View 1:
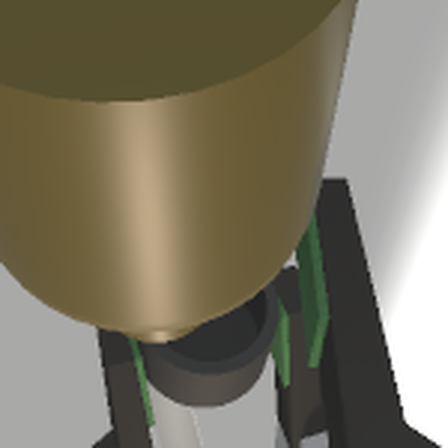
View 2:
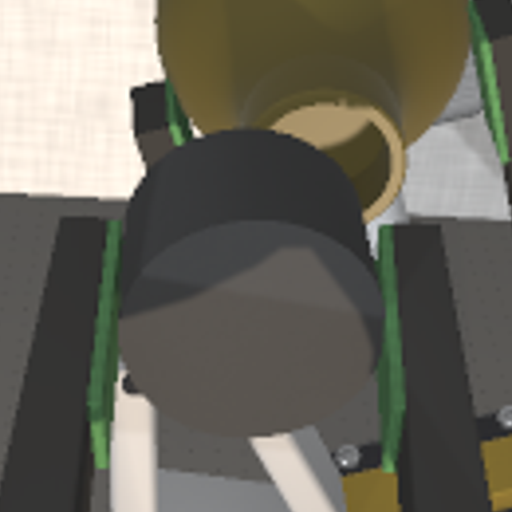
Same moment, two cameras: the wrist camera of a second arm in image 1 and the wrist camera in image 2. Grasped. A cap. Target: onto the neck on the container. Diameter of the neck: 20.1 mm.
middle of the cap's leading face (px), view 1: (207, 304)
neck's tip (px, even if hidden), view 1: (156, 285)
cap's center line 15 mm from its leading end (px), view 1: (202, 335)
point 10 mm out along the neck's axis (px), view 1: (158, 308)
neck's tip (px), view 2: (323, 166)
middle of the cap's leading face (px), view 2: (244, 233)
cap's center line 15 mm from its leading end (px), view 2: (251, 313)
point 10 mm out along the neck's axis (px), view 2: (326, 209)
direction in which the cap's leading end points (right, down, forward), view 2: [-0.07, -0.51, 0.86]
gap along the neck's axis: 16.8 mm
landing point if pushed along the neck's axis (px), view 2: (246, 157)
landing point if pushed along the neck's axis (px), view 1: (208, 265)
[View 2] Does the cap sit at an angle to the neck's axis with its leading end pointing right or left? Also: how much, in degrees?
left, 4°
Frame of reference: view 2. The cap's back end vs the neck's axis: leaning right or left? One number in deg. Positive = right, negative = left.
4
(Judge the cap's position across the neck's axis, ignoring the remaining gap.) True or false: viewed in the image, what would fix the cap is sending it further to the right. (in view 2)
True
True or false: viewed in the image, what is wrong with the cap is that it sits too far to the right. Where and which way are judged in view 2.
False
